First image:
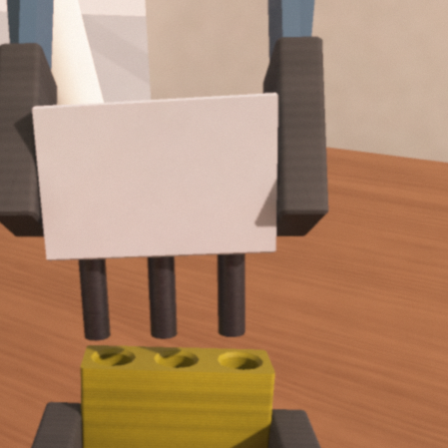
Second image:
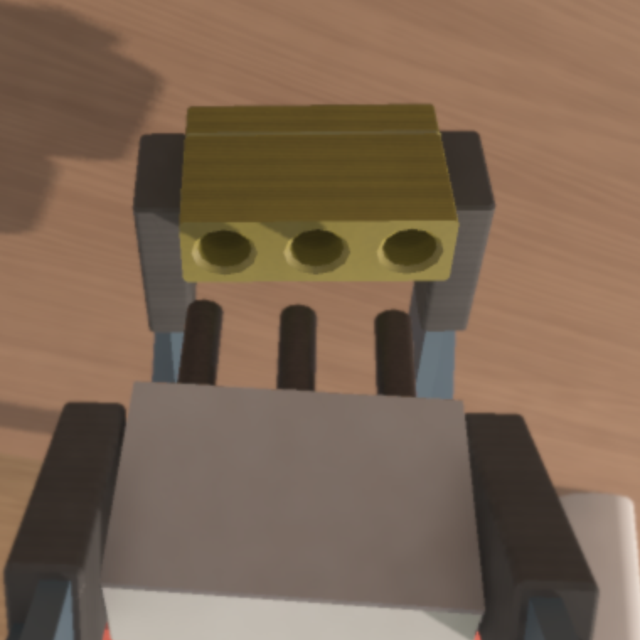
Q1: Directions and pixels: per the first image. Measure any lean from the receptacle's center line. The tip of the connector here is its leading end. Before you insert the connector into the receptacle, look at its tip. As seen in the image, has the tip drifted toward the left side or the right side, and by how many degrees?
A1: The right side, 4 degrees

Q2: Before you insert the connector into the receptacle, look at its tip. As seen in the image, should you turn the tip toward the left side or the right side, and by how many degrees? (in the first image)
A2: The left side, 4 degrees

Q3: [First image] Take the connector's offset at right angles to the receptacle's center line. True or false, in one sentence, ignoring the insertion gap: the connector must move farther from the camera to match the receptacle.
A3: True, it must move farther from the camera.

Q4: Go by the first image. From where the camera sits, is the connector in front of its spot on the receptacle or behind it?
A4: in front

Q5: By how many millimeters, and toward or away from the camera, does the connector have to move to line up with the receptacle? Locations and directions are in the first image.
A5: 5 mm away from the camera.

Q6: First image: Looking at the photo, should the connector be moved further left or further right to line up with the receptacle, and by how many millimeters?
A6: Further right, 2 mm
